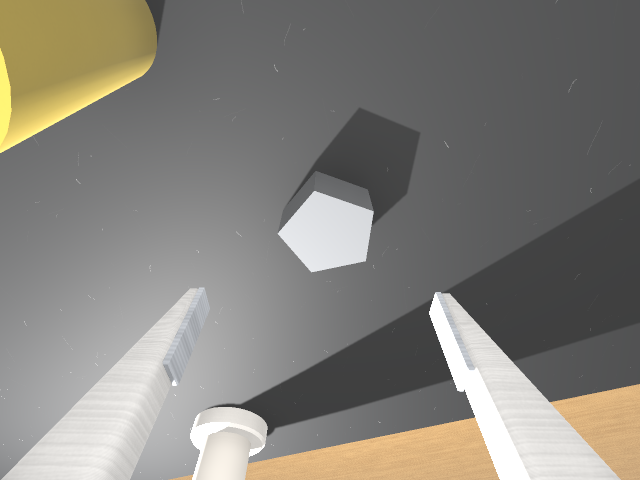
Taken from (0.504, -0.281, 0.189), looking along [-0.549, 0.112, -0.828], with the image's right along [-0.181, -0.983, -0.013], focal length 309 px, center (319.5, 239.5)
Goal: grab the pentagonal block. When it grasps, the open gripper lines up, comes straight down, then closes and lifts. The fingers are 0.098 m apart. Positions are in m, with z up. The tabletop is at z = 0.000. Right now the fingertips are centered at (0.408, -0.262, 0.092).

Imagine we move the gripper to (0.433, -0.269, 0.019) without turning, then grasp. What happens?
A finger catches its edge, and pushes it aside.

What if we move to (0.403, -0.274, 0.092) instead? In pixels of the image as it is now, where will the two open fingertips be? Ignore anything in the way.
(238, 302) and (460, 306)

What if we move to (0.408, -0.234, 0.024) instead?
(199, 226) and (355, 229)

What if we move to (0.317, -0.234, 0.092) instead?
(221, 410) and (381, 414)

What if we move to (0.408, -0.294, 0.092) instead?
(278, 288) and (508, 293)
